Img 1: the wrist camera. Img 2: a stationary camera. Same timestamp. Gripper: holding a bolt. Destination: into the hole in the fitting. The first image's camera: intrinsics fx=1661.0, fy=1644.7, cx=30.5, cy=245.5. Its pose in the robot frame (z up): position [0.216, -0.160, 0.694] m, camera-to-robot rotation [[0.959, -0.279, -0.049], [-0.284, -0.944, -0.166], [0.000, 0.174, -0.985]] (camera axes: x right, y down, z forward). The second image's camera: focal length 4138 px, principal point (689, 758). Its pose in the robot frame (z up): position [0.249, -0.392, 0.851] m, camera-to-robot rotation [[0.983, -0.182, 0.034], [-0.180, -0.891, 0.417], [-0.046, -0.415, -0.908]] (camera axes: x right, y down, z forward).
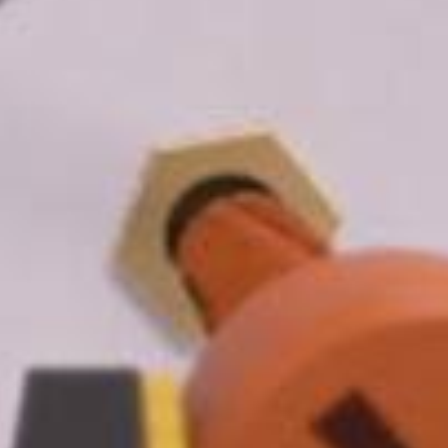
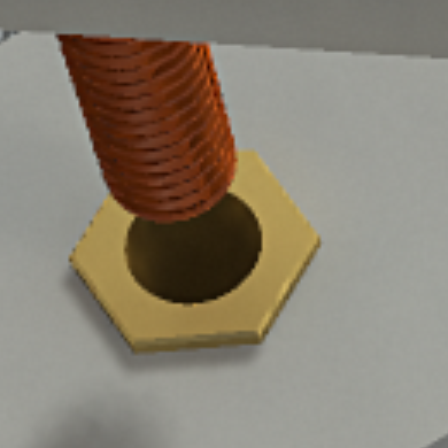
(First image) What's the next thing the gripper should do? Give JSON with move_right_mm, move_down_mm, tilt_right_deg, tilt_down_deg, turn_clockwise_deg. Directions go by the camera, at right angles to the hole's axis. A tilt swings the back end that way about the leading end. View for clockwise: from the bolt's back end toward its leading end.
{"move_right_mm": 0.0, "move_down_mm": 0.1, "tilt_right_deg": 0, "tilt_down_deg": 0, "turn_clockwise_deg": 0}
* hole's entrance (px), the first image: (228, 235)
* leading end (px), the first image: (244, 258)
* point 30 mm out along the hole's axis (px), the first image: (273, 300)
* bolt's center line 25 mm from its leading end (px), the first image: (288, 320)
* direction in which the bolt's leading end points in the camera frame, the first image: [0.00, -0.17, 0.98]
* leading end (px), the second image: (171, 166)
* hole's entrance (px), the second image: (193, 244)
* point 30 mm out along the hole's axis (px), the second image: (136, 51)
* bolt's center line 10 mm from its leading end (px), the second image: (151, 101)
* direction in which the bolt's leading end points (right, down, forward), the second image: [0.05, 0.42, 0.91]
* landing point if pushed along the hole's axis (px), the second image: (193, 243)
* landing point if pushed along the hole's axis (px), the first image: (228, 234)
